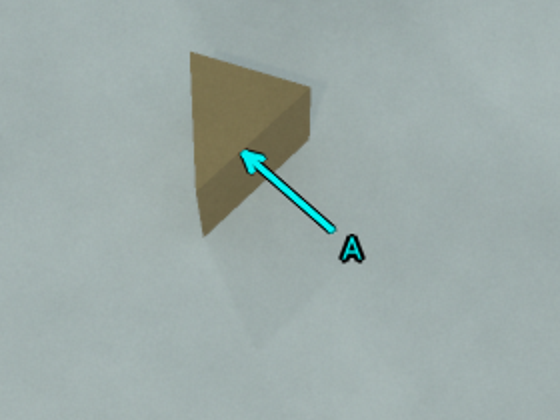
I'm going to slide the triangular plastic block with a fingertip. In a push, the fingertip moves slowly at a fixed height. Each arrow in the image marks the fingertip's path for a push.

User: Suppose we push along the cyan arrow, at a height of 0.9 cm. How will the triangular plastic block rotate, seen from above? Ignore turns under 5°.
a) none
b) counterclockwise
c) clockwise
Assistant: a
